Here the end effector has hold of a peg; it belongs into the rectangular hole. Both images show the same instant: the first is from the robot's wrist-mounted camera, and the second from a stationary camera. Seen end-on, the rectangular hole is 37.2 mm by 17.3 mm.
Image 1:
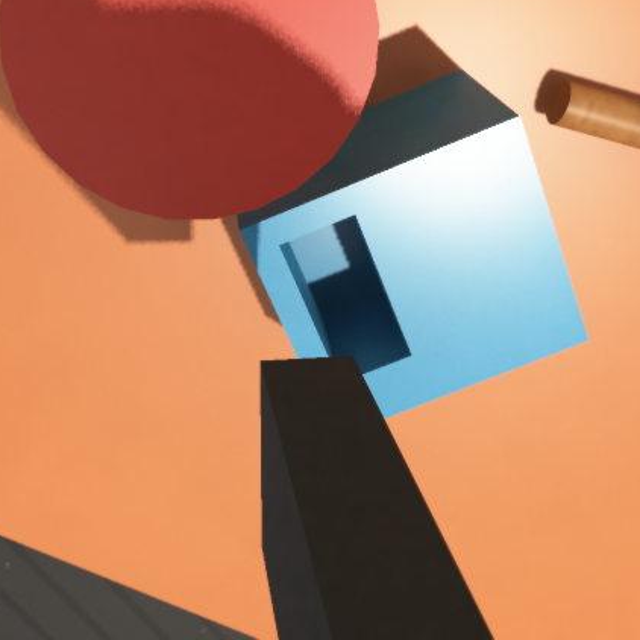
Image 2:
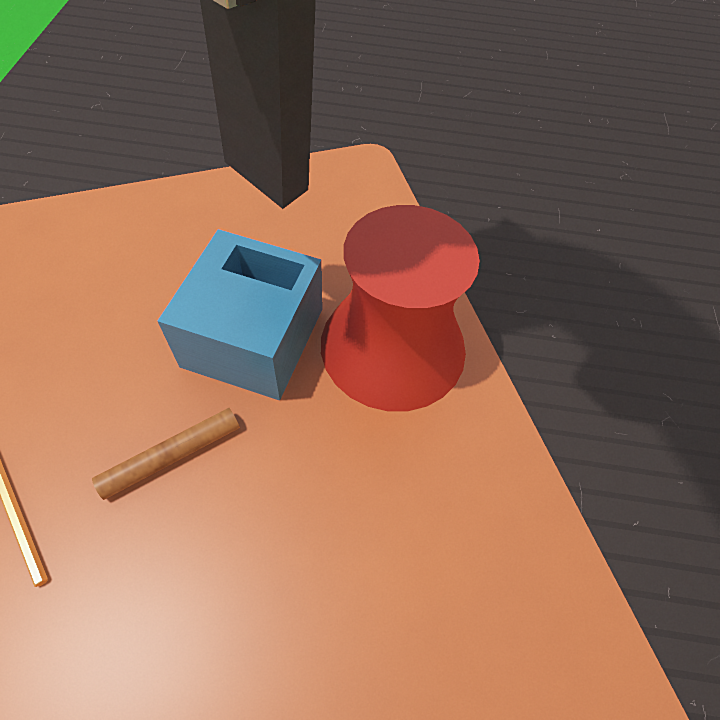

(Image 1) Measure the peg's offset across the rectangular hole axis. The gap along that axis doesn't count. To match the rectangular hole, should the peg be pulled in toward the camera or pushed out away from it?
Pulled in

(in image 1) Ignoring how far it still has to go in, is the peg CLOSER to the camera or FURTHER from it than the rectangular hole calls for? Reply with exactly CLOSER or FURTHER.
FURTHER

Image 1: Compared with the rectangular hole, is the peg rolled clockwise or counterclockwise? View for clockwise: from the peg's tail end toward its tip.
Clockwise

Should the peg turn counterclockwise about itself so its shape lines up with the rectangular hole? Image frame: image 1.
Yes

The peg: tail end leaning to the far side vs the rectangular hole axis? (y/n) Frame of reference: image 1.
No

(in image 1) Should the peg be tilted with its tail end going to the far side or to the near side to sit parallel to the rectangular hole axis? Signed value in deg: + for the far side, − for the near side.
6

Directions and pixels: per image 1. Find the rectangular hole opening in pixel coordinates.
(347, 302)

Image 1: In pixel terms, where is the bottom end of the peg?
(306, 453)

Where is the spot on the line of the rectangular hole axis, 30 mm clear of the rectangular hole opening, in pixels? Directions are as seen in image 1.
(373, 377)

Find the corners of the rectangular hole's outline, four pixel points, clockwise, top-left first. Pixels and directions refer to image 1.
(278, 245), (355, 214), (411, 355), (340, 383)

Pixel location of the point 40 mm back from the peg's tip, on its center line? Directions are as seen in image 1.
(354, 612)

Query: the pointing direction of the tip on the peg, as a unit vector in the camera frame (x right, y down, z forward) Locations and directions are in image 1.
[-0.11, -0.25, 0.96]

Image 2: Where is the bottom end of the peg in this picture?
(266, 176)

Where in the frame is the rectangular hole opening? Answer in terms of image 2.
(263, 267)

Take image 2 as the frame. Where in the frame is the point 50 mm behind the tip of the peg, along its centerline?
(260, 73)

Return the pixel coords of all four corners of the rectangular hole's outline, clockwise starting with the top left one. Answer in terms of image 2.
(236, 244), (304, 264), (291, 290), (221, 269)

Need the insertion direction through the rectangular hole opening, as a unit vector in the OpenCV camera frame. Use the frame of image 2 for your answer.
[-0.05, 0.51, 0.86]

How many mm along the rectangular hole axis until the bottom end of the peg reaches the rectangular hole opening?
44 mm

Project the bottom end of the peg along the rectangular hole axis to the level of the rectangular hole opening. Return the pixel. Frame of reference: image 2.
(275, 245)

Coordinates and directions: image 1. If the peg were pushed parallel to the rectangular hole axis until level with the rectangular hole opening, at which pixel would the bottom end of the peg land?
(282, 328)
